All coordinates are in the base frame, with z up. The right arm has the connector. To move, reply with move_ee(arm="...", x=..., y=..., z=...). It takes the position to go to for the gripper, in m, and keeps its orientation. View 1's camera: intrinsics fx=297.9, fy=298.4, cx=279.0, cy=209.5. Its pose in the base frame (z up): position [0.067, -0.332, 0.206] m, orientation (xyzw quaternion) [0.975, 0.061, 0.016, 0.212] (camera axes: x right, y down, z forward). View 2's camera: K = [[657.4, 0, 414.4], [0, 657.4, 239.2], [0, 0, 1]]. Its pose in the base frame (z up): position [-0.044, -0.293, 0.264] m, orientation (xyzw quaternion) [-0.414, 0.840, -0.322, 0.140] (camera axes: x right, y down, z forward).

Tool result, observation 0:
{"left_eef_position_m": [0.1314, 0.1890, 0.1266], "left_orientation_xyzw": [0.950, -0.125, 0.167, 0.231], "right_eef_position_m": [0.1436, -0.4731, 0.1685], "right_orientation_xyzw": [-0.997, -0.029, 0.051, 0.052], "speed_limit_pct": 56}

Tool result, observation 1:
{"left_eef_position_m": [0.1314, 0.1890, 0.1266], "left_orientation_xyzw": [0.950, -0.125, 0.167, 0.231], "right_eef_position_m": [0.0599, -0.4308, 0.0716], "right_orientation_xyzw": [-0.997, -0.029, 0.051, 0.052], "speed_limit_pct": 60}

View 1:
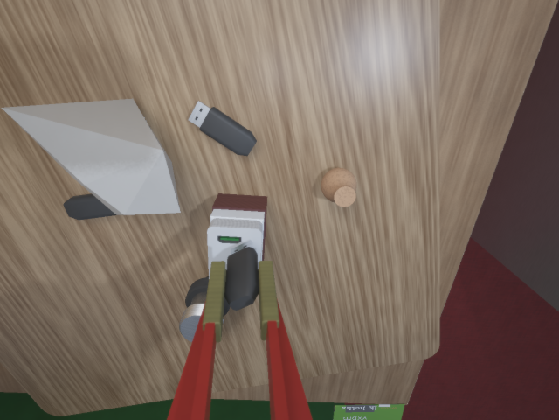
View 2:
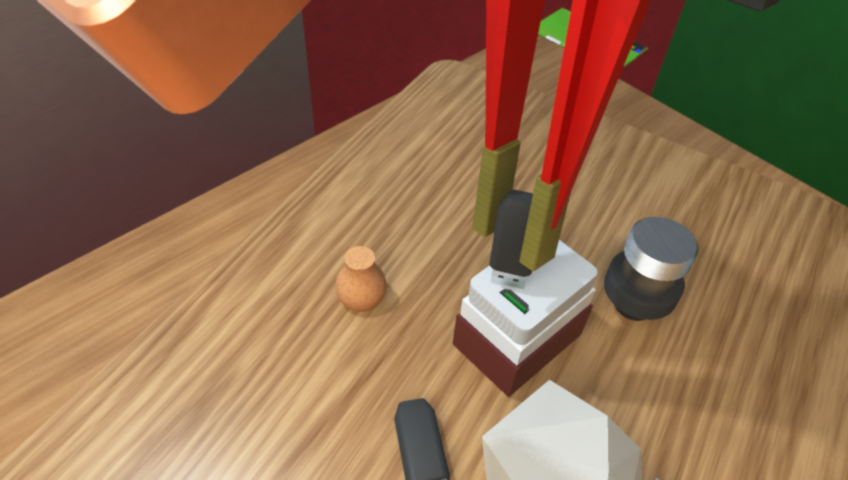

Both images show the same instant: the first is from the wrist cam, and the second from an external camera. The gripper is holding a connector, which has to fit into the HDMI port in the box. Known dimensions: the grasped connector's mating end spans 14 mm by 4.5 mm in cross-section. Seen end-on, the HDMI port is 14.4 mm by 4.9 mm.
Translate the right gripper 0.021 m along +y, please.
move_ee(arm="right", x=0.0599, y=-0.4098, z=0.0716)
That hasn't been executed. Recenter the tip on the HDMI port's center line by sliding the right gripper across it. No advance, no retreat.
move_ee(arm="right", x=0.0516, y=-0.4273, z=0.0716)
